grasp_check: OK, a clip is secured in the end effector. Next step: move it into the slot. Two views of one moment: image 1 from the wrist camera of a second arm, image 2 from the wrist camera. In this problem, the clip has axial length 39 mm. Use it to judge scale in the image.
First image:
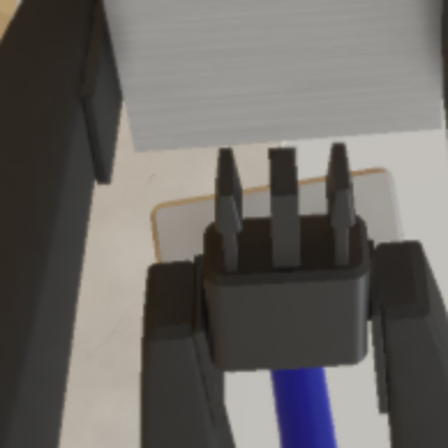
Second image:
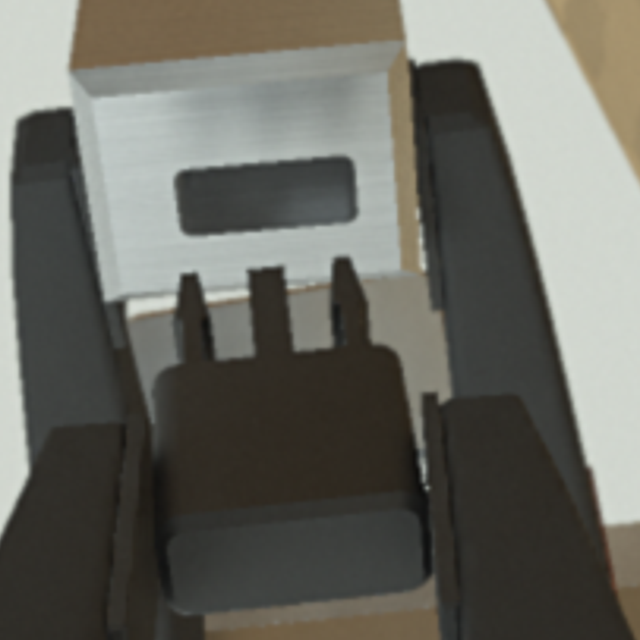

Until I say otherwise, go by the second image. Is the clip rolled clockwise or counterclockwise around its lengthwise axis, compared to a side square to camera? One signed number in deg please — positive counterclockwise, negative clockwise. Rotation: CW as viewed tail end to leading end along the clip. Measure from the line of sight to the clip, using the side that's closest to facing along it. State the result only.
0
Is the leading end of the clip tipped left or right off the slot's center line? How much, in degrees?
Left, 2°
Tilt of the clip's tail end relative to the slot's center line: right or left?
Right
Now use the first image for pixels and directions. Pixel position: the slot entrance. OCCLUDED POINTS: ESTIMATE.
[272, 68]
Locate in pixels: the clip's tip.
[283, 168]
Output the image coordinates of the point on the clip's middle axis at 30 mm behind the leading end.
[288, 302]
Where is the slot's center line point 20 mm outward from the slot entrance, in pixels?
[283, 172]
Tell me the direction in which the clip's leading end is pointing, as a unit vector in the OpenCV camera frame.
[-0.01, -0.75, -0.66]
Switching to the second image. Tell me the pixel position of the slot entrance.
[266, 196]
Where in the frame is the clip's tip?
[268, 297]
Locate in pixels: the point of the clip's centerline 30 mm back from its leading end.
[288, 490]
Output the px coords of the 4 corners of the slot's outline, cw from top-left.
[171, 170], [354, 153], [359, 222], [180, 238]
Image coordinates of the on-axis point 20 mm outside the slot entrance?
[269, 302]
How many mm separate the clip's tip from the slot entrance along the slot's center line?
19 mm
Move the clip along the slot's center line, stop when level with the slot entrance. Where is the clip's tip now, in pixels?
[266, 196]
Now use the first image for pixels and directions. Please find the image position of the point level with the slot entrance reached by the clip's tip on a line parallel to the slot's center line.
[272, 67]
